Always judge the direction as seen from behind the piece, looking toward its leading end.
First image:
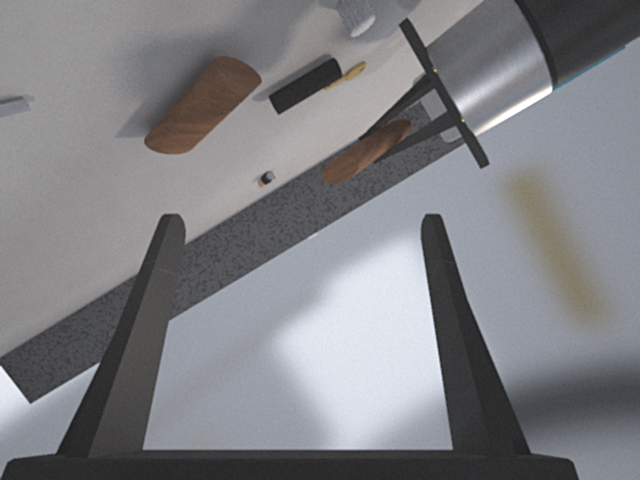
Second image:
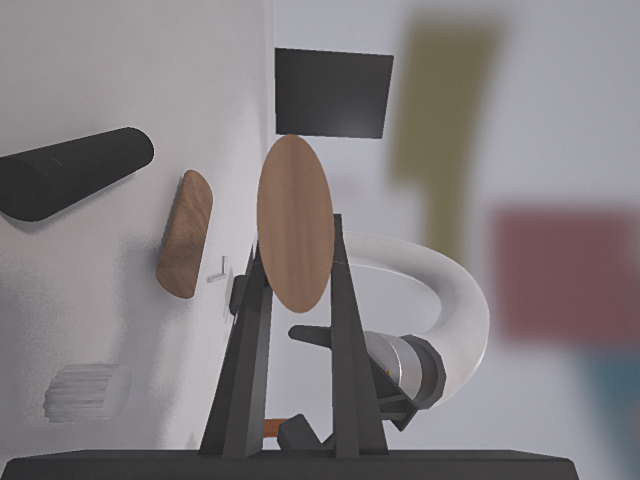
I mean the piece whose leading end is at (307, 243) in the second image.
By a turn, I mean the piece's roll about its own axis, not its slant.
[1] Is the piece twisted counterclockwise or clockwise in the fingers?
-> counterclockwise
